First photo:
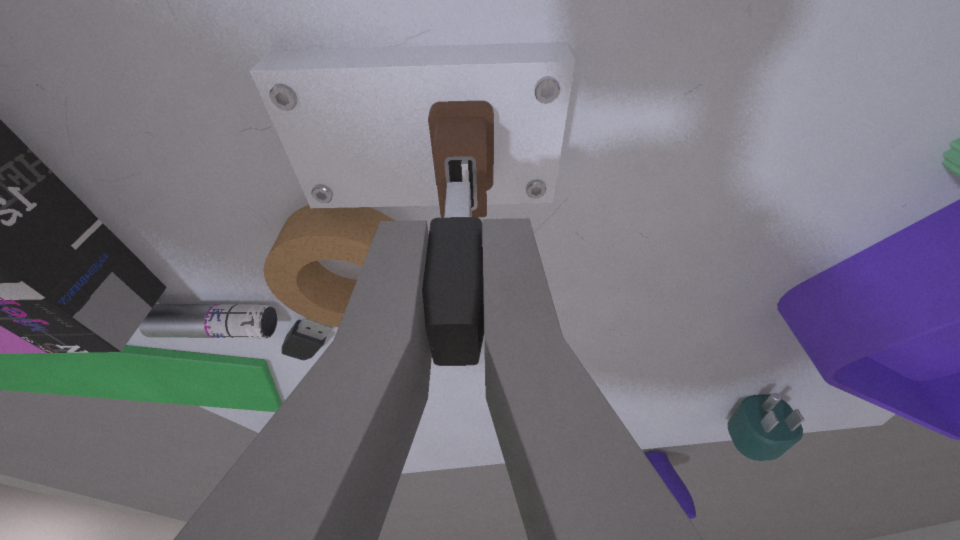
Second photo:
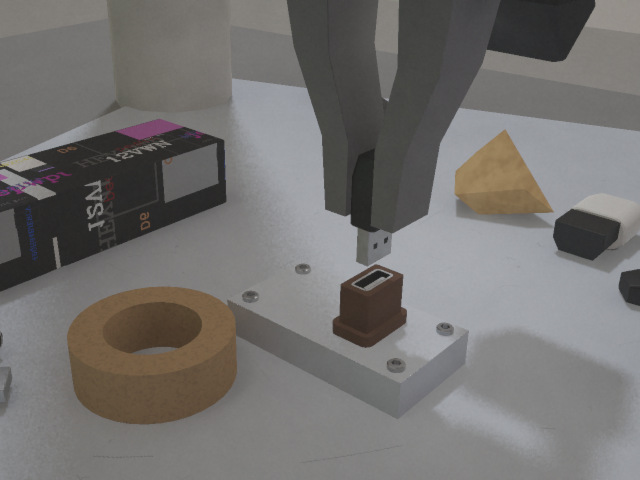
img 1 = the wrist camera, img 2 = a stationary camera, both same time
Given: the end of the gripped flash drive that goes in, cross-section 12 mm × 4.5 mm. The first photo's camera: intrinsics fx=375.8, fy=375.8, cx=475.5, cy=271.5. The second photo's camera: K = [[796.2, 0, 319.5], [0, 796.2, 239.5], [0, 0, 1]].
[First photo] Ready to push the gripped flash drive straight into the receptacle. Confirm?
Yes. It's lined up and straight, so slide it straight in.
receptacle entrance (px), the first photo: (461, 185)
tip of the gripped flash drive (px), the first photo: (460, 205)
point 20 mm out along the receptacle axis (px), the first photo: (458, 248)
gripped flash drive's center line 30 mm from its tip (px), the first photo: (454, 327)
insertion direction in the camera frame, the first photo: [0.00, -0.74, 0.67]
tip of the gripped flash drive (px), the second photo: (373, 257)
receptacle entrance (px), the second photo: (372, 279)
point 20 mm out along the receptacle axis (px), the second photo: (375, 220)
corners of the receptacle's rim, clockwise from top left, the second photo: (353, 284), (377, 269), (391, 275), (366, 290)
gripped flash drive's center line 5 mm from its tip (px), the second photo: (374, 243)
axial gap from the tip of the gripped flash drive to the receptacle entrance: 7.5 mm
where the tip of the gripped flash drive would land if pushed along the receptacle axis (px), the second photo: (372, 279)
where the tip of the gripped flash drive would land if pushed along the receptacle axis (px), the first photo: (461, 184)
